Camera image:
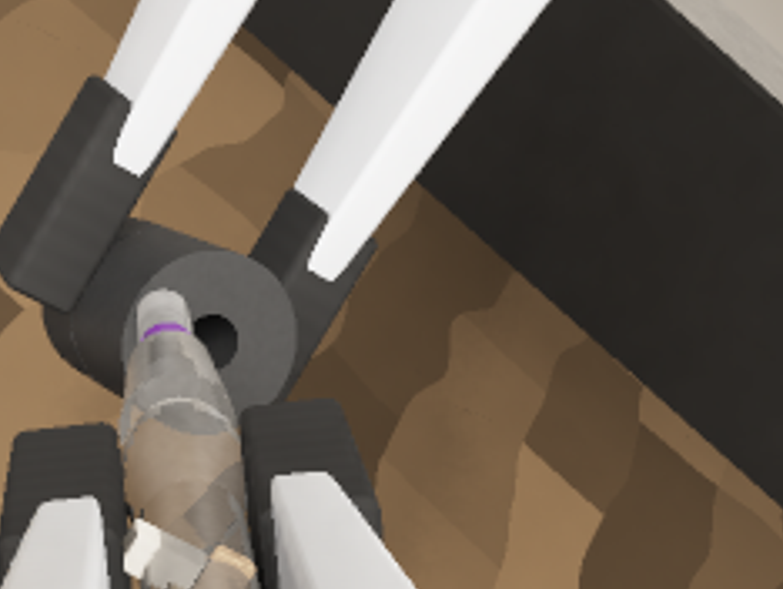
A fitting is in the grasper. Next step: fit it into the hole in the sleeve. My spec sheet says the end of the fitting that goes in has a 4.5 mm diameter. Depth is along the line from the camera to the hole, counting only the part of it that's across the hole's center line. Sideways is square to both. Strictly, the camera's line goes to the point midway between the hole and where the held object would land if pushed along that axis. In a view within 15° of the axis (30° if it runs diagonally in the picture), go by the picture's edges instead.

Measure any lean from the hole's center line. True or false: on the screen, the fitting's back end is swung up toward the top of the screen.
False
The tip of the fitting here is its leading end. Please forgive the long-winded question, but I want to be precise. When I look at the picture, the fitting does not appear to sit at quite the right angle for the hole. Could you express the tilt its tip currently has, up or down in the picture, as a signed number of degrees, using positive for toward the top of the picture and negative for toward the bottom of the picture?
+16°
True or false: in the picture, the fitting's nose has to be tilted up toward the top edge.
False
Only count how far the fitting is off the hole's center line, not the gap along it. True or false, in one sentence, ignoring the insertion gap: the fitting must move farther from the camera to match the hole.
True, it must move farther from the camera.
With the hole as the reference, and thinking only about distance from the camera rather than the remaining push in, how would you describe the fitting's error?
Closer to the camera than the target
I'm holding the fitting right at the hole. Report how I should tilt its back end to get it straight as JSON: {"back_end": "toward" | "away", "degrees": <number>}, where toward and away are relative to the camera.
{"back_end": "away", "degrees": 12}
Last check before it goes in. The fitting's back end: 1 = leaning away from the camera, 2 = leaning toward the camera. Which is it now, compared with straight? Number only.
2
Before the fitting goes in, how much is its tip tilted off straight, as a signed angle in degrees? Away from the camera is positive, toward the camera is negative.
+12°
